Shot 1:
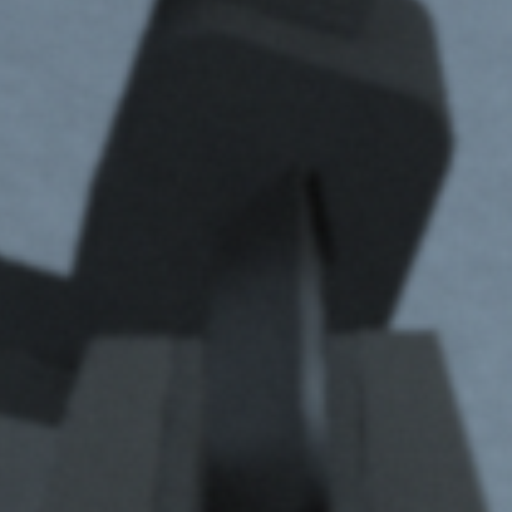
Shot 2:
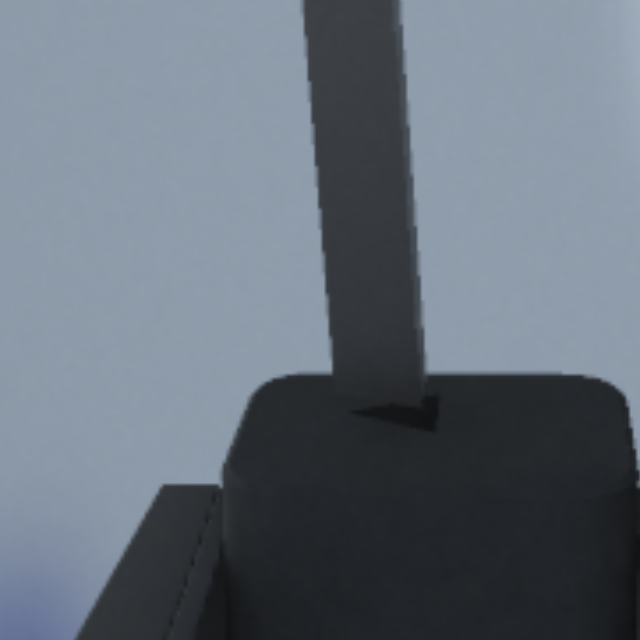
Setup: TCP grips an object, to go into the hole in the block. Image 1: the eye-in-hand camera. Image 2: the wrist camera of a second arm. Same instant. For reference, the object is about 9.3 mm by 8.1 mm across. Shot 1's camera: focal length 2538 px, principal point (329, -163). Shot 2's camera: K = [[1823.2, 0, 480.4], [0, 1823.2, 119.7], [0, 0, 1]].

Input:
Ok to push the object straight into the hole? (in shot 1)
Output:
Not yet. Swing the object's rear end 3 deg away from the viewer, pivoting on its tip. Move the object 1.6 mm to the right and 1.6 mm away from the viewer. Then guide it straight in.
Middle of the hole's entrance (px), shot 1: (296, 224)
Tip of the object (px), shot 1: (278, 218)
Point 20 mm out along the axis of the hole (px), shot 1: (296, 315)
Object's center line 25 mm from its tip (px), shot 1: (277, 318)
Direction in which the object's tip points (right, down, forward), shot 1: [-0.02, -0.16, 0.99]
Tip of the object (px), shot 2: (394, 390)
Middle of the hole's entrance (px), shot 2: (407, 412)
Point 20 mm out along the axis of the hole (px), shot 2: (405, 199)
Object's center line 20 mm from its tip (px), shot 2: (378, 174)
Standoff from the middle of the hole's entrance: 2.9 mm
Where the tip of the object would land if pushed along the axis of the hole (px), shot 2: (394, 421)
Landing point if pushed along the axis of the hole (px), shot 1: (278, 206)
